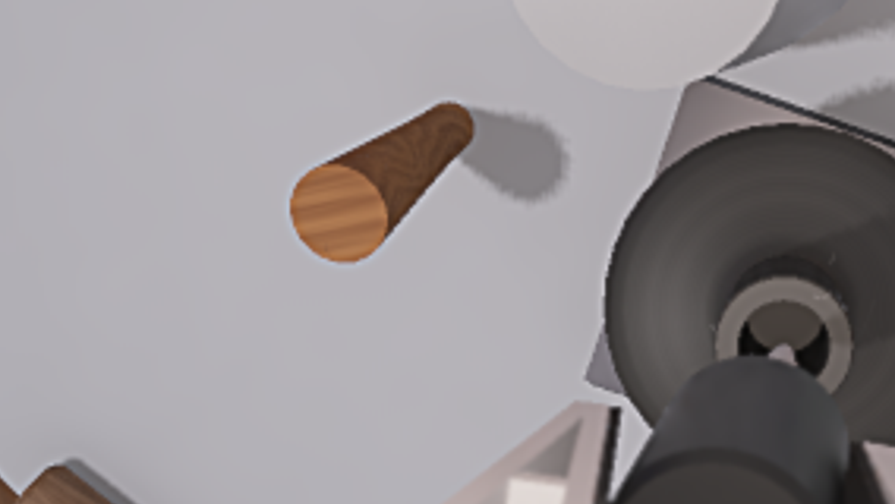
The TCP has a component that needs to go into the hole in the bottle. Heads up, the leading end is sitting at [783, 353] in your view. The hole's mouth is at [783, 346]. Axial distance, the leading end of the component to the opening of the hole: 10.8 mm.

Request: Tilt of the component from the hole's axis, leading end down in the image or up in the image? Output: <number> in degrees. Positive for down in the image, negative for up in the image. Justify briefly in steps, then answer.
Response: Leading end at [783, 353]
50 mm back along its center line: [752, 450]
If it were straight, that would be at [781, 412]
The difference has a component of 38.7 px down in the image
At about 9.97 px/mm, that's 38.7 / 9.97 = 3.9 mm
Its back end leans asin(3.9 / 50) = 4° that way, so its leading end points up in the image
Final answer: -4
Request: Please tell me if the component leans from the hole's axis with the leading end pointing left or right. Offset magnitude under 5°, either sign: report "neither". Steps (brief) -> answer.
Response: Leading end at [783, 353]
50 mm back along its center line: [752, 450]
If it were straight, that would be at [781, 412]
The difference has a component of 28.4 px left
At about 10.13 px/mm, that's 28.4 / 10.13 = 2.8 mm
Its back end leans asin(2.8 / 50) = 3° that way, so its leading end points right
Final answer: neither
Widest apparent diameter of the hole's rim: 93 px
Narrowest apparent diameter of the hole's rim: 92 px
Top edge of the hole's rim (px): [784, 299]
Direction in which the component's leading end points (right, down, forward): [0.13, -0.23, 0.96]
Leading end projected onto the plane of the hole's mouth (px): [784, 344]
